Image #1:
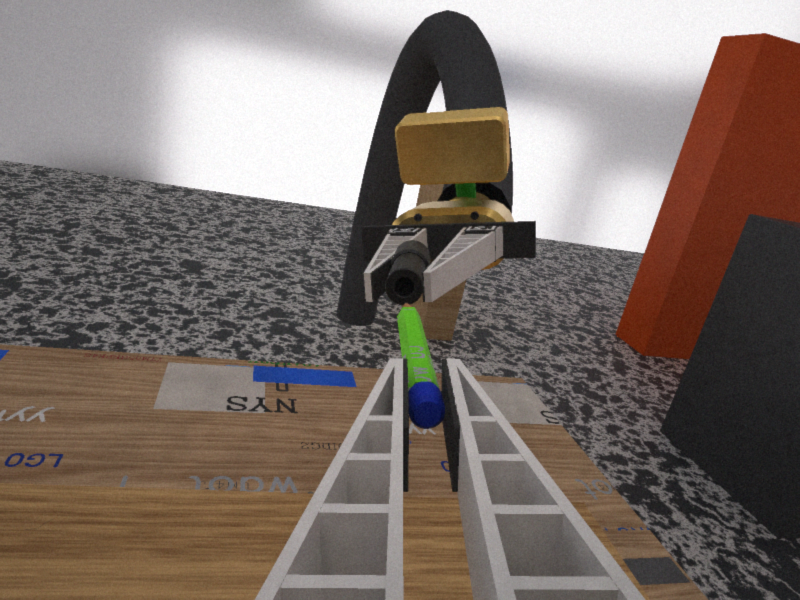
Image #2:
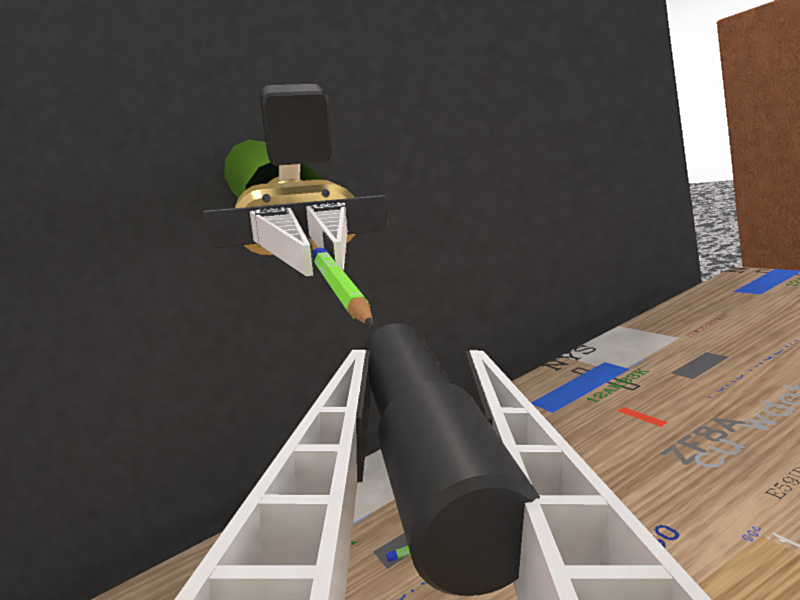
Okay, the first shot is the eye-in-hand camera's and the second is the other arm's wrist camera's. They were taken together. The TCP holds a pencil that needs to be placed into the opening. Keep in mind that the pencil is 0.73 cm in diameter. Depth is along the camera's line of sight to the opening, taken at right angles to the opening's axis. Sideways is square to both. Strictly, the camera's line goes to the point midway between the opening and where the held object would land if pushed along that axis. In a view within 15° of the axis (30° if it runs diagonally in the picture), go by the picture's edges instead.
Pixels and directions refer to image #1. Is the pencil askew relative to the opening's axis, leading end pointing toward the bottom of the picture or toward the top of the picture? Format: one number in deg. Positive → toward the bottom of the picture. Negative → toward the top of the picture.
1

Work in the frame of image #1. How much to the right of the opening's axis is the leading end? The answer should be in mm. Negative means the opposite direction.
2

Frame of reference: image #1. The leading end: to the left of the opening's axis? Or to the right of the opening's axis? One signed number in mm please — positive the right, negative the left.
2

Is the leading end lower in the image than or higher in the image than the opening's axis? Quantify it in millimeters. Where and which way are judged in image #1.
1 mm lower

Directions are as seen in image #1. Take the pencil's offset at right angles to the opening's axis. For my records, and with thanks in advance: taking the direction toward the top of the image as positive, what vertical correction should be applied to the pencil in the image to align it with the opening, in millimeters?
+1 mm
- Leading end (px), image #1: (405, 303)
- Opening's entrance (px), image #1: (404, 287)
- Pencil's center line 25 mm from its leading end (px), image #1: (409, 323)
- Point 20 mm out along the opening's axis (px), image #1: (400, 300)
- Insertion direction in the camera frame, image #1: [0.07, -0.26, 0.96]
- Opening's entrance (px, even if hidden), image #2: (394, 353)
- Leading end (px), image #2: (372, 326)
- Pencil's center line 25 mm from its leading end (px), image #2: (352, 299)
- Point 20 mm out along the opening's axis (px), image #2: (381, 325)
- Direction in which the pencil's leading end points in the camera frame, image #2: [0.29, 0.29, -0.91]
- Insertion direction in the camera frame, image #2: [0.19, 0.28, -0.94]
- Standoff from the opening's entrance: 22 mm
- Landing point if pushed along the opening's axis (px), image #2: (385, 357)
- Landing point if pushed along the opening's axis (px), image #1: (409, 288)

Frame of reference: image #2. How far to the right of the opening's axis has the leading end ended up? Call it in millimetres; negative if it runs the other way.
-2

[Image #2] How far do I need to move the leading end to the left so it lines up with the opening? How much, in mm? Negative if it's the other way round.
-2
